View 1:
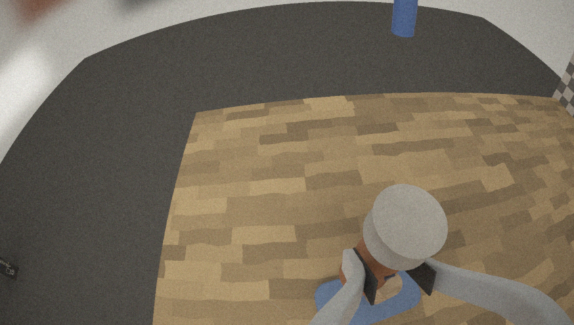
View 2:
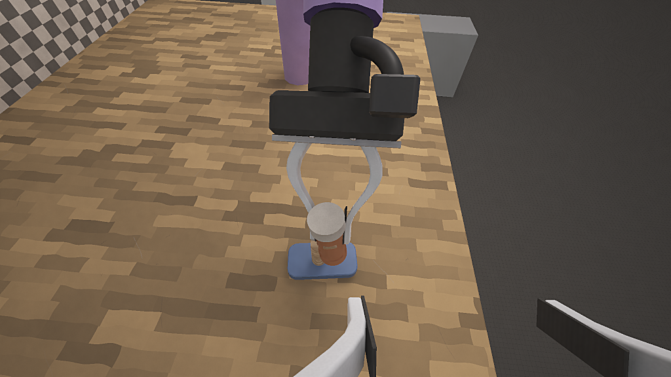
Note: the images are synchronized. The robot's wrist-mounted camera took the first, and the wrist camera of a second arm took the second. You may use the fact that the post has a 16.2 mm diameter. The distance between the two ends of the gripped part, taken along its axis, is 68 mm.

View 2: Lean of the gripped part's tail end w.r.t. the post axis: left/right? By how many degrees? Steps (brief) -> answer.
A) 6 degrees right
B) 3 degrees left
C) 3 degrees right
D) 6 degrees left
Leading end at [333, 252]
50 mm back along its center line: [328, 228]
If it were straight, that would be at [334, 227]
The difference has a component of 6.3 px left
At about 1.15 px/mm, that's 6.3 / 1.15 = 5.5 mm
Its tail end leans asin(5.5 / 50) = 6° that way, so its leading end points right
Answer: D
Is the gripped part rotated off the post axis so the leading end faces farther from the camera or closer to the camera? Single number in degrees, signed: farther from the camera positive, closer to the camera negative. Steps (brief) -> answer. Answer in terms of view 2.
Leading end at [333, 252]
50 mm back along its center line: [328, 228]
If it were straight, that would be at [334, 227]
The difference has a component of 0.6 px closer to the camera
At about 1.01 px/mm, that's 0.6 / 1.01 = 0.6 mm
Its tail end leans asin(0.6 / 50) = 1° that way, so its leading end points farther from the camera
Answer: +1
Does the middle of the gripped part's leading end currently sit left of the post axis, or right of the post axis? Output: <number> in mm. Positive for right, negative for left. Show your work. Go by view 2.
Leading end at [333, 252], post at [318, 243]
Gap along the axis ≈ 2.0 mm
Pushed straight on, it lands at [333, 253]
Its miss has a component of 14.9 px right
Scale that way ≈ 0.98 px/mm
Offset = 14.9 / 0.98 = 15.2 mm
Answer: +15.2
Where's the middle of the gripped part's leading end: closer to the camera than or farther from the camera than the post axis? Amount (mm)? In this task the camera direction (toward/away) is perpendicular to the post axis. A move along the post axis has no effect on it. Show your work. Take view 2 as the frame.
View 2: leading end at [333, 252], post at [318, 243]
View 1: leading end at [361, 273], post at [389, 283]
Let g be the gap along the axis, d the offset away from view 2's camera, and s the offset to the right in view 2
s ≈ 15.3 mm
In view 2 it looks -9.9 mm out along the axis: 0.45 g + 0.89 d - 0.05 s = -9.9
In view 1 it looks -15.2 mm across the axis (down is positive): 0.96 d - 0.29 s = -15.2
Solving: g = 1.9 mm, d = -11.2 mm
Answer: 11.2 mm closer
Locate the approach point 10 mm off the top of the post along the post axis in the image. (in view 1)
[394, 280]
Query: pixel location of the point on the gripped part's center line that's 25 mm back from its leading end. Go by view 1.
[375, 259]
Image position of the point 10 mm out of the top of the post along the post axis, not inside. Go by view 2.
[318, 239]
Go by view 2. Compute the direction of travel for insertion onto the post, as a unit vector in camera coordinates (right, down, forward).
[-0.03, 0.61, 0.79]
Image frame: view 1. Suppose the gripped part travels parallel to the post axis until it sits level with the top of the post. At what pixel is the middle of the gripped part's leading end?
[361, 273]
